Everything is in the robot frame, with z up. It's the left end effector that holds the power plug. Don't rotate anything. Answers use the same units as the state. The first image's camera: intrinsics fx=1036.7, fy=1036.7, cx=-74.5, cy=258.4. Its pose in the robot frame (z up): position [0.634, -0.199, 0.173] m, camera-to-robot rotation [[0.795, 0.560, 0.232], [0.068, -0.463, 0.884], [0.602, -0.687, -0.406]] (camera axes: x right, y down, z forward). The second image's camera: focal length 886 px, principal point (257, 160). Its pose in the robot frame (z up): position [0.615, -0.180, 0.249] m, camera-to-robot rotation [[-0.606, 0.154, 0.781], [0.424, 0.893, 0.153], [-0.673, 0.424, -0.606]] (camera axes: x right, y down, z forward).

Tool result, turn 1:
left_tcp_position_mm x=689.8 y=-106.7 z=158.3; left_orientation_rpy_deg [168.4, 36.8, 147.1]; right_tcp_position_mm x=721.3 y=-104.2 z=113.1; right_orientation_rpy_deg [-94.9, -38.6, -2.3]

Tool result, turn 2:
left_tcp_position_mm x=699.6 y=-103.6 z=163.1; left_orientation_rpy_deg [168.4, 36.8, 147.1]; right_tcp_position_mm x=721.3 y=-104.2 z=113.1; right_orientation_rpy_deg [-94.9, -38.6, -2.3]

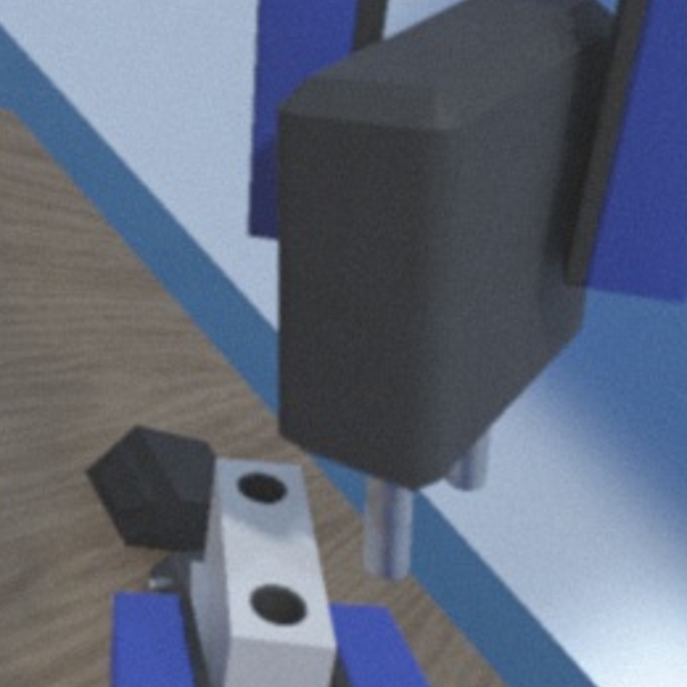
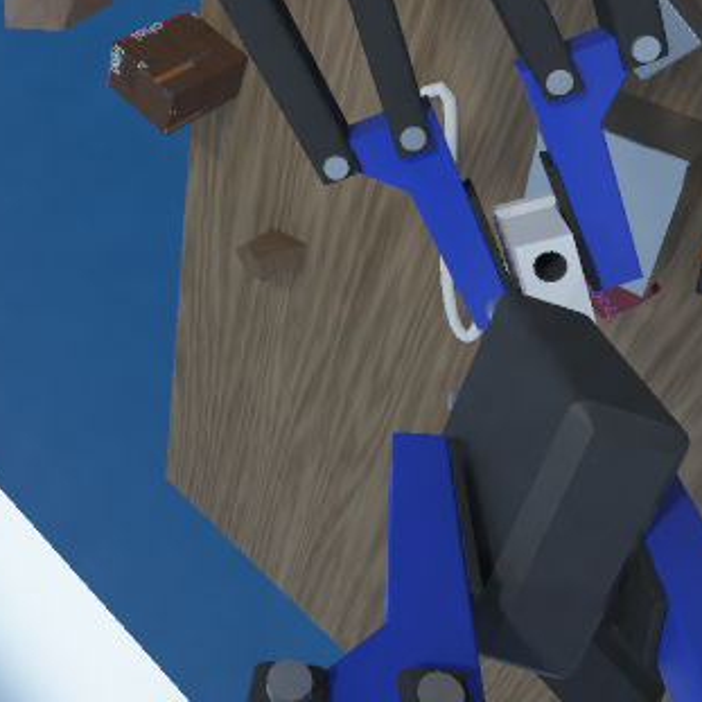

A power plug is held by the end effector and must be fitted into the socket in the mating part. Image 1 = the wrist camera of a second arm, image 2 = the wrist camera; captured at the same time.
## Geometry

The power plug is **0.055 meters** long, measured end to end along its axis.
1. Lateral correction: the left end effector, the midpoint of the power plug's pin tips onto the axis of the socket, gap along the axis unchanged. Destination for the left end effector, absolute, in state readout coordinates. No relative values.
x=686.7 y=-103.4 z=152.6
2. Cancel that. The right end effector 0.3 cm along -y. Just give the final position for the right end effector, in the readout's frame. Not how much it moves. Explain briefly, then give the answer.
Now at x=721.3 y=-104.2 z=113.1
Move by x=0.0 y=-3.0 z=0.0
x: 721.3 + 0.0 = 721.3
y: -104.2 - 3.0 = -107.2
z: 113.1 + 0.0 = 113.1
Answer: x=721.3 y=-107.2 z=113.1
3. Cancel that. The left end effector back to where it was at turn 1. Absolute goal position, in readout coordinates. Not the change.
x=689.8 y=-106.7 z=158.3
